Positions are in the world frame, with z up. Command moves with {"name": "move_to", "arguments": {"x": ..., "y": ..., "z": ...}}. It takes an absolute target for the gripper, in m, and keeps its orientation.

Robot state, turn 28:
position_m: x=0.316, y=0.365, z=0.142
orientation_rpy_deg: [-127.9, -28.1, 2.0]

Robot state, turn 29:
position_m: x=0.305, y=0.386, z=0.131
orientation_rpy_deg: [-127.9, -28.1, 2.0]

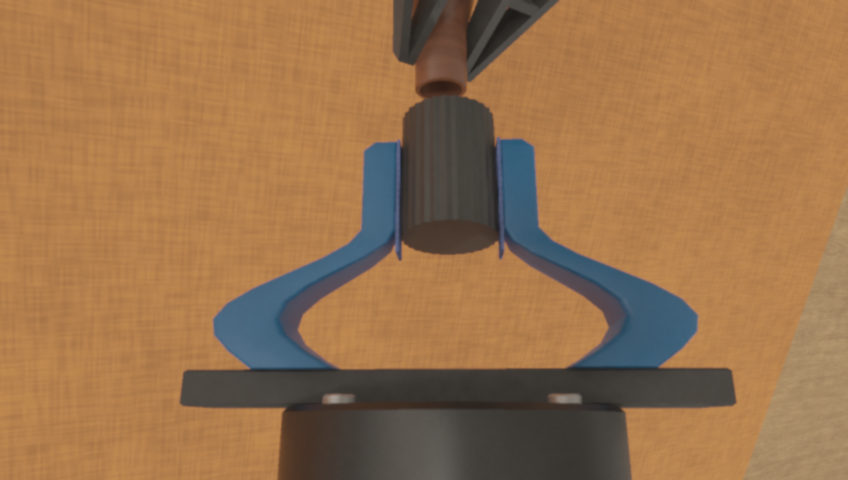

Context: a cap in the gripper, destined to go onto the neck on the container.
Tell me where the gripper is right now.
x=0.305, y=0.386, z=0.131
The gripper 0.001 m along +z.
{"name": "move_to", "arguments": {"x": 0.305, "y": 0.386, "z": 0.132}}
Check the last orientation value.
[-127.9, -28.1, 2.0]
